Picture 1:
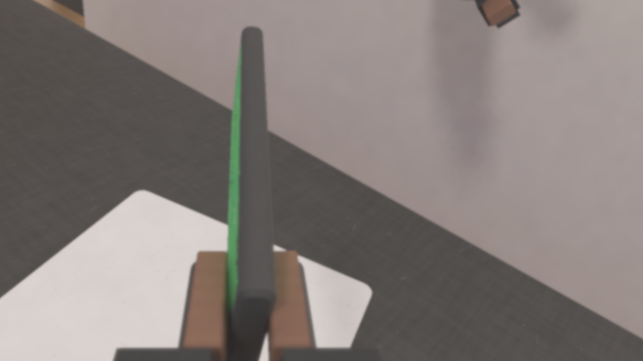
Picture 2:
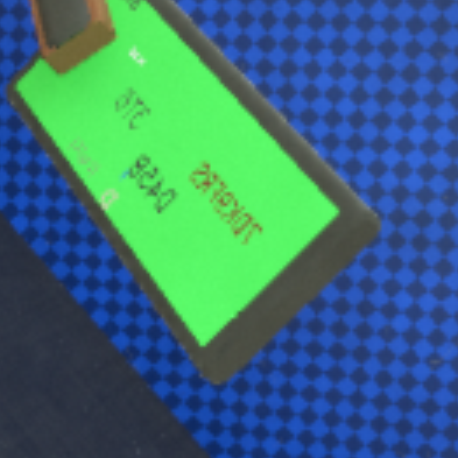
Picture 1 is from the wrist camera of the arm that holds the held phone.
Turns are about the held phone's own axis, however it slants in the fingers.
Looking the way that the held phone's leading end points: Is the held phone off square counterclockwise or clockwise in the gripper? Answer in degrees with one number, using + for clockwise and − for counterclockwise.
+7
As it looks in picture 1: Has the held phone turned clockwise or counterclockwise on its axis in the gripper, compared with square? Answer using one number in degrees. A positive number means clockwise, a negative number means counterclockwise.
+7
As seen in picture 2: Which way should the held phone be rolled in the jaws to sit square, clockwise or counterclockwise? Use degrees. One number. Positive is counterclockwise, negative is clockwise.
-7
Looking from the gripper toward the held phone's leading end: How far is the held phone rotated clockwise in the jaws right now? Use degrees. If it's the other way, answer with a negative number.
+7
